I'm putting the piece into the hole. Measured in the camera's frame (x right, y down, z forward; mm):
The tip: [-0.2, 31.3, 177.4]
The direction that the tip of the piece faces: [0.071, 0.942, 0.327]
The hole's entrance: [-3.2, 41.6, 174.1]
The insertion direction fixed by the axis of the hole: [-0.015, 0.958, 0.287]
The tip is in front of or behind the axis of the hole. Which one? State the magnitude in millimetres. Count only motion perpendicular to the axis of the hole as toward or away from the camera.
behind, 6.2 mm
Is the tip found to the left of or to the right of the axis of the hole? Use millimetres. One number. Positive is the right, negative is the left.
2.8
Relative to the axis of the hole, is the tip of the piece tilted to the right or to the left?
right
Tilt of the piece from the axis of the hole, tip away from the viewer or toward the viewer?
away
